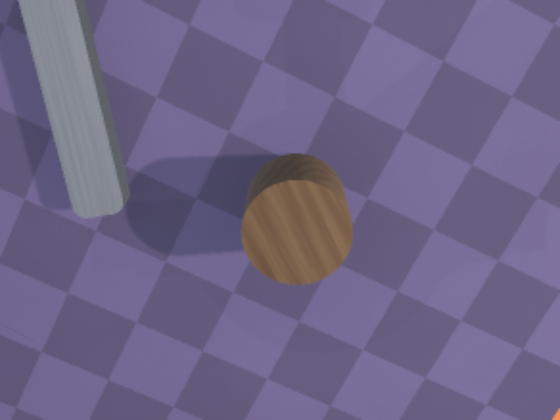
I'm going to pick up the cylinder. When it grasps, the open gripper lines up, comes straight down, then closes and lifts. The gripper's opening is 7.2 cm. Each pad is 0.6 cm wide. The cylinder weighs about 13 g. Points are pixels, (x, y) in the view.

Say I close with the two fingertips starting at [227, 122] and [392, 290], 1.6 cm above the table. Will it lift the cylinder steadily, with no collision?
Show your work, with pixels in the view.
Way in: clear.
The fingers overlap it by 1.2 cm from their tips.
Width at the pads: 3.0 cm
Once gripped, the pads press on it about 10° from head-on.
Weight: about 13 g
Center of mass: [296, 216], 0.5 cm horizontally from the middle of where it's gripped
The pads can hold that.
Answer: Yes.
